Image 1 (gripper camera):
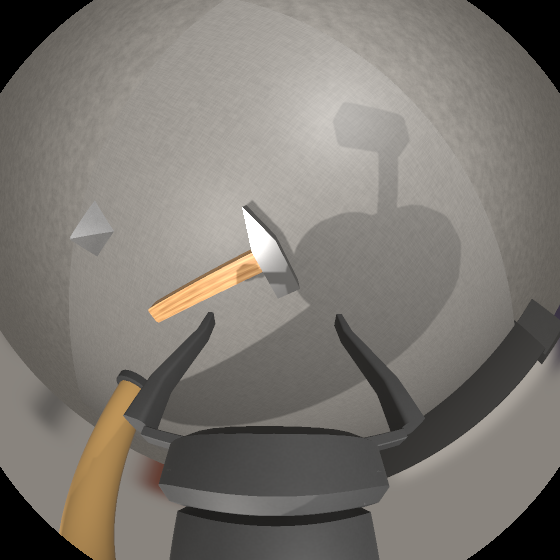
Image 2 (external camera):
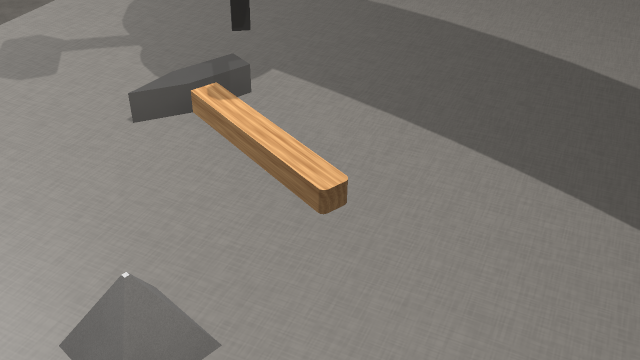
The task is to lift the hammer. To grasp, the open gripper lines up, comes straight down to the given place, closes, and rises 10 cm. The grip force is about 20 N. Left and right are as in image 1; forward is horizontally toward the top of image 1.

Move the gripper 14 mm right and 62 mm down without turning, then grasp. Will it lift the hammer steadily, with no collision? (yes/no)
no

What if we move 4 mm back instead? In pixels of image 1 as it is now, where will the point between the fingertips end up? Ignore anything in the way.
[274, 324]

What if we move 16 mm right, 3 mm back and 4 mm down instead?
[294, 320]
